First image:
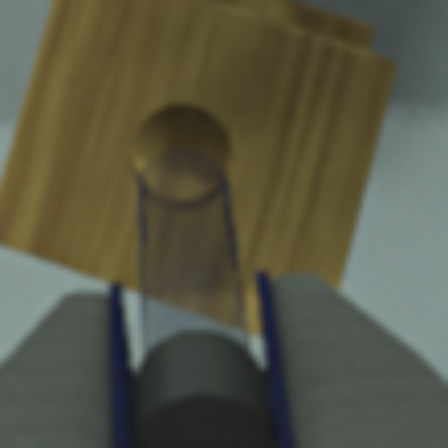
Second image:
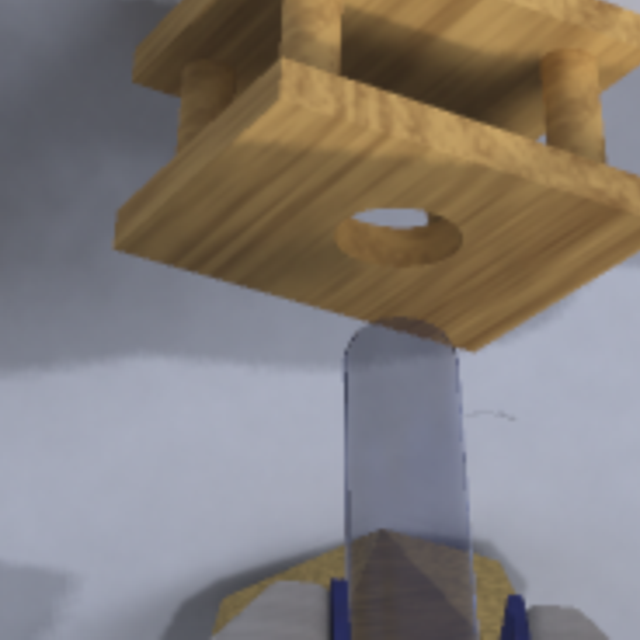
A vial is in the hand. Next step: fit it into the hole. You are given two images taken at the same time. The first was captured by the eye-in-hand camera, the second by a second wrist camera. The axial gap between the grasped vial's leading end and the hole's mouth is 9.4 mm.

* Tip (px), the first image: (183, 187)
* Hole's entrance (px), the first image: (182, 157)
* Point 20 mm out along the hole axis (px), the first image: (186, 225)
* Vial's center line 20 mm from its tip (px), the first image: (194, 316)
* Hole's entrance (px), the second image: (398, 238)
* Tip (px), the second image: (400, 349)
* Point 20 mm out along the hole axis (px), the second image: (400, 489)
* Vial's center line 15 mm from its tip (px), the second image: (407, 531)
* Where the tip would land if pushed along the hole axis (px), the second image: (399, 238)
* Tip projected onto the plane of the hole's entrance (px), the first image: (181, 157)

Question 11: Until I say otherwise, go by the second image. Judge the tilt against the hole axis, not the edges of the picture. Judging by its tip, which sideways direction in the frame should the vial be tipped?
Right

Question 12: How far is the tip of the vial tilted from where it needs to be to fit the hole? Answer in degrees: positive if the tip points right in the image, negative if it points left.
-2°

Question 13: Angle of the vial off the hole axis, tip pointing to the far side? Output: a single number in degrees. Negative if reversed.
12

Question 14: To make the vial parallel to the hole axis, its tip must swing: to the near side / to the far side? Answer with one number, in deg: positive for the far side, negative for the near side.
-12

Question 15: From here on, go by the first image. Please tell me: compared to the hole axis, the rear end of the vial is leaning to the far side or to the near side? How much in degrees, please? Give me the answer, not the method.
13° to the far side

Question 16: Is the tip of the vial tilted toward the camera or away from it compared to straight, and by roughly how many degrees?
Toward the camera, 13°
